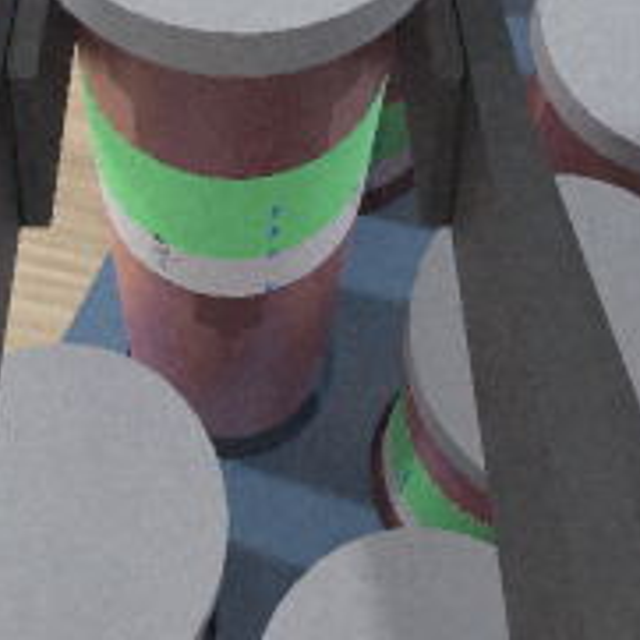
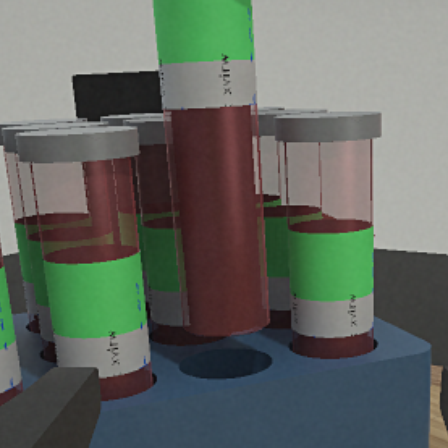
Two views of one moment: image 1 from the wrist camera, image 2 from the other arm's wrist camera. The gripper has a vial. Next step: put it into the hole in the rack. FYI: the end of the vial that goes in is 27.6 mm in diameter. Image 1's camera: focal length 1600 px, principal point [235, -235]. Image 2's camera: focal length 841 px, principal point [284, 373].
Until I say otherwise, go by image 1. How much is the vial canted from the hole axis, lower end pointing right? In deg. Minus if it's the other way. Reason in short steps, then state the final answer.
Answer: Lower end at [228, 334]
50 mm back along its center line: [230, 216]
If it were straight, that would be at [228, 218]
The difference has a component of 2.5 px right
At about 8.81 px/mm, that's 2.5 / 8.81 = 0.3 mm
Its top leans asin(0.3 / 50) = 0° that way
Answer: 0
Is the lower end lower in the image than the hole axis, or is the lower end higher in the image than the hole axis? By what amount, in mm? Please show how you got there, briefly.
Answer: Lower end at [228, 334], hole at [231, 348]
Gap along the axis ≈ 12.2 mm
Pushed straight in, it lands at [228, 356]
Its miss has a component of 8.0 px down in the image
Scale that way ≈ 7.09 px/mm
Offset = 8.0 / 7.09 = 1.1 mm
Answer: Lower, 1.1 mm
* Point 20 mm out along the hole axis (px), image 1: [231, 310]
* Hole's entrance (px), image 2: [225, 362]
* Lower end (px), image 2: [226, 326]
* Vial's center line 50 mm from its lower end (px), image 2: [214, 165]
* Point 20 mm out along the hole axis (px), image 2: [221, 303]
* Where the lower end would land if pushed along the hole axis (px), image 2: [229, 362]
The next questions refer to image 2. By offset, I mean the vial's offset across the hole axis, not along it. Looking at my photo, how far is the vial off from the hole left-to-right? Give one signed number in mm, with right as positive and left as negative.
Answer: +1.1 mm
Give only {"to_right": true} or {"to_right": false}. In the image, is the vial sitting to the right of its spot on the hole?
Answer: {"to_right": true}
